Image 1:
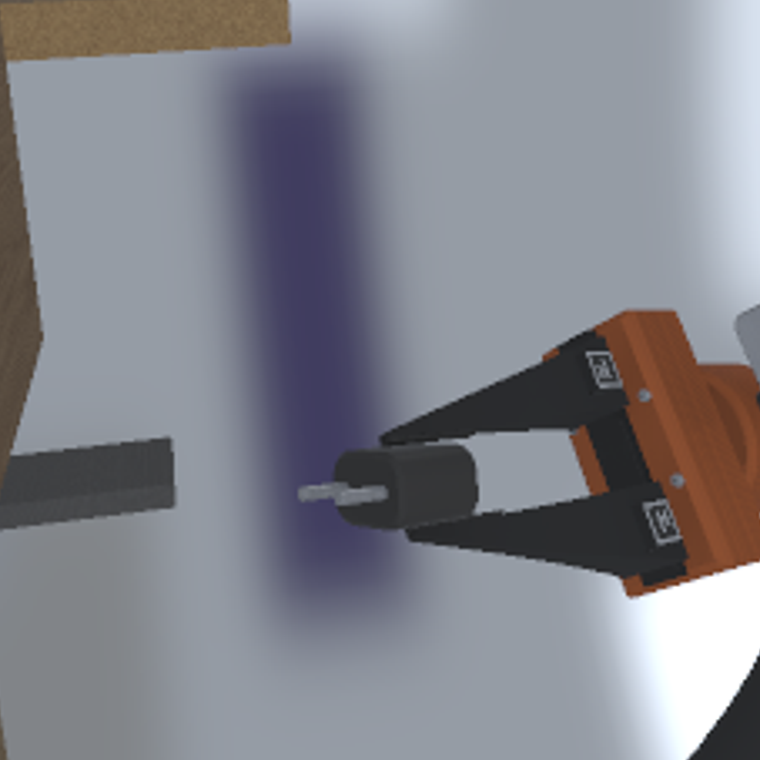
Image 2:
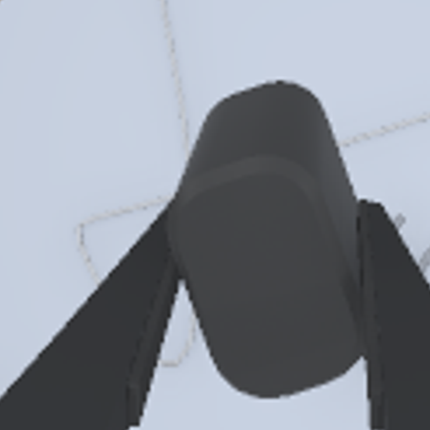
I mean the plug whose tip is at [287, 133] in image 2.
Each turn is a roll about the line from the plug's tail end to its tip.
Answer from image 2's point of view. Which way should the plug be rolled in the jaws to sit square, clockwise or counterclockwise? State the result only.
Clockwise
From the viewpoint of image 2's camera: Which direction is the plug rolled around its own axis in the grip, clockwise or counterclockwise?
Counterclockwise
